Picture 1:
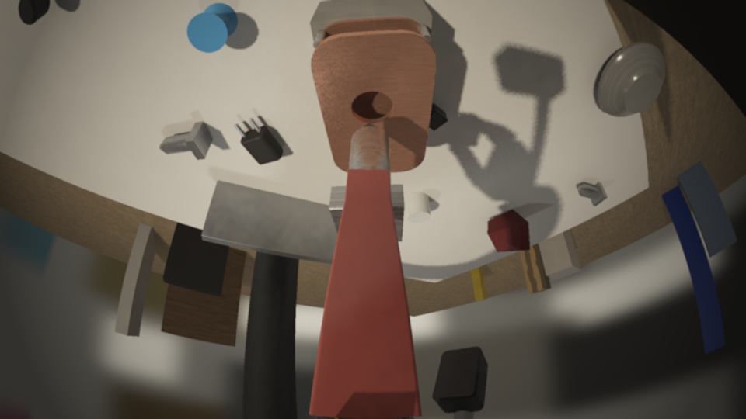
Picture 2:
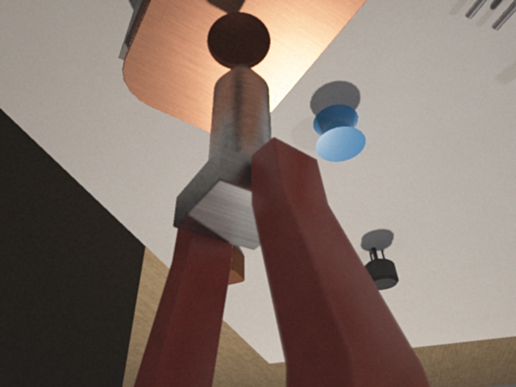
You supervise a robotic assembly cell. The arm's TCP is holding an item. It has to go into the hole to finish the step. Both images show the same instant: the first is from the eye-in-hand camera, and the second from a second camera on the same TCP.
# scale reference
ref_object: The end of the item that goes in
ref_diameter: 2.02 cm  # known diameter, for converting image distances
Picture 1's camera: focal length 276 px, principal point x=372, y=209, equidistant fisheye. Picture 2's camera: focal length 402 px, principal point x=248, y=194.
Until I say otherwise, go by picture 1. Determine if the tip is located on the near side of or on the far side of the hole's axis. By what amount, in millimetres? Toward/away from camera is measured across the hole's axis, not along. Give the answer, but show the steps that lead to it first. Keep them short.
Picture 1: tip at x=370, y=127, hole at x=372, y=108
Picture 2: tip at x=242, y=70, hole at x=238, y=42
Let g be the gap along the axis, d the offset away from picture 1's camera, and s the offset to the right in picture 1
s ≈ -1.4 mm
In picture 1 it looks 11.0 mm out along the axis: 0.62 g + 0.78 d = 11.0
In picture 2 it looks 9.7 mm out along the axis: 0.52 g - 0.72 d - 0.47 s = 9.7
Solving: g = 17.6 mm, d = 0.1 mm
Answer: 0.1 mm to the far side

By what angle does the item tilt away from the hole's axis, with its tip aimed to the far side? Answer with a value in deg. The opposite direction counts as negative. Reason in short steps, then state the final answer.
Tip at x=370, y=127
30 mm back along its center line: x=369, y=165
If it were straight, that would be at x=371, y=168
The difference has a component of 2.6 px to the near side
At about 1.27 px/mm, that's 2.6 / 1.27 = 2.0 mm
Its rear end leans asin(2.0 / 30) = 4° that way, so its tip points to the far side
Answer: +4

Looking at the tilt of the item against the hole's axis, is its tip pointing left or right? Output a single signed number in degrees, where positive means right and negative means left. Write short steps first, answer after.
Tip at x=370, y=127
30 mm back along its center line: x=369, y=165
If it were straight, that would be at x=371, y=168
The difference has a component of 1.4 px left
At about 2.02 px/mm, that's 1.4 / 2.02 = 0.7 mm
Its rear end leans asin(0.7 / 30) = 1° that way, so its tip points right
Answer: +1

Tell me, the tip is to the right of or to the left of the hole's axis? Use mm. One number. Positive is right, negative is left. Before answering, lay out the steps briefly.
Tip at x=370, y=127, hole at x=372, y=108
Gap along the axis ≈ 17.6 mm
Pushed straight in, it lands at x=369, y=108
Its miss has a component of 2.2 px left
Scale that way ≈ 1.64 px/mm
Offset = 2.2 / 1.64 = 1.3 mm
Answer: -1.3
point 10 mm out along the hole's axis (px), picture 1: x=372, y=118
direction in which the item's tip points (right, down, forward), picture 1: [0.00, -0.83, 0.56]
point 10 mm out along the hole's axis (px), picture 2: x=238, y=57
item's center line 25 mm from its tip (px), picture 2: x=241, y=118
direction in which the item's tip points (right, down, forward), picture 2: [0.00, -0.83, 0.56]
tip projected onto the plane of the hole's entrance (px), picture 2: x=241, y=44

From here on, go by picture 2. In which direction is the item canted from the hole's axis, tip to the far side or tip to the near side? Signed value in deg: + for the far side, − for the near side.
-4
